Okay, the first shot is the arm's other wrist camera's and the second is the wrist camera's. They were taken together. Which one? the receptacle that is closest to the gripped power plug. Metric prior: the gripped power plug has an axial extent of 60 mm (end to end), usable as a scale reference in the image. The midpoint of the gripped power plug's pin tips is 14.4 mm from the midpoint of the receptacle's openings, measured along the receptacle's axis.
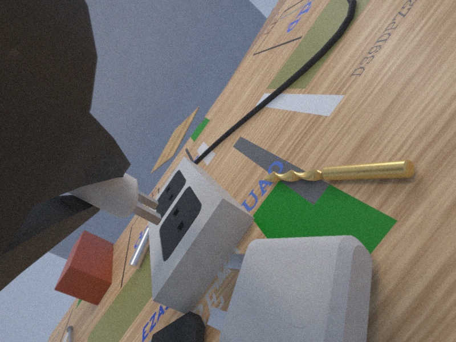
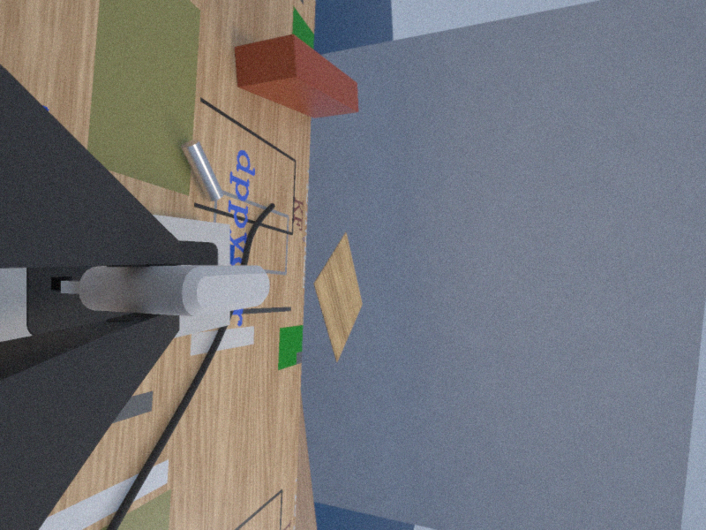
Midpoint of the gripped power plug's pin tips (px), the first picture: (158, 212)
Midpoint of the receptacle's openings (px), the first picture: (178, 219)

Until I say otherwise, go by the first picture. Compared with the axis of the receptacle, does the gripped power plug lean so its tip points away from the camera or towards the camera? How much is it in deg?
Away, 0.5°
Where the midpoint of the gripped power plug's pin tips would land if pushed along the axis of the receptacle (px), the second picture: (71, 283)
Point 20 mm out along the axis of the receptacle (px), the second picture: (128, 283)
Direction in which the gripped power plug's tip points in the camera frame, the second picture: [-0.93, 0.00, 0.36]
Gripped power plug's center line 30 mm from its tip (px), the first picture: (108, 185)
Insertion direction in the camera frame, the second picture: [-0.93, 0.00, 0.35]
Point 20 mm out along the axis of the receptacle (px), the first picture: (148, 203)
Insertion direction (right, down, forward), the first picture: [0.77, 0.53, 0.35]
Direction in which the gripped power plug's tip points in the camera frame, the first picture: [0.77, 0.52, 0.36]

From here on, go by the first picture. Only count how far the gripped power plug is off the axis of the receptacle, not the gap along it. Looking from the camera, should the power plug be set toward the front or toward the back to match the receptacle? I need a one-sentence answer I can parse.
It should be set toward the back.
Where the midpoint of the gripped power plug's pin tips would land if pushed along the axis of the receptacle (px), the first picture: (179, 224)
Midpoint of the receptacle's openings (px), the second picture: (90, 282)

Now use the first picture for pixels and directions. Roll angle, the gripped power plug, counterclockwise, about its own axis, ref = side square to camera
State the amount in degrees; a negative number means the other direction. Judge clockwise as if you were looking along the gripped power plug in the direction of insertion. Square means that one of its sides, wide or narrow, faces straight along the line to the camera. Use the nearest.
-16.1
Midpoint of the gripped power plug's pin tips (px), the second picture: (99, 284)
